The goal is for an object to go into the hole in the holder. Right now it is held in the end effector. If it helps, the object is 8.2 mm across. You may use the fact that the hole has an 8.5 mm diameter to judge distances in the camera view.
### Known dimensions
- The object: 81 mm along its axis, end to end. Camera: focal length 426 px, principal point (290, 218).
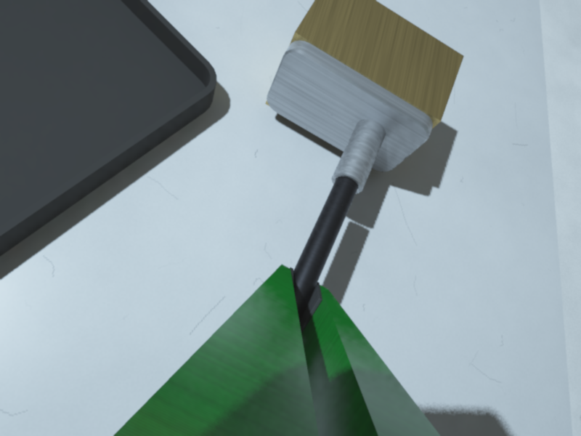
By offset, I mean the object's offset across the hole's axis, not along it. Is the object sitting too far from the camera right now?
No

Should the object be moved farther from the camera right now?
Yes
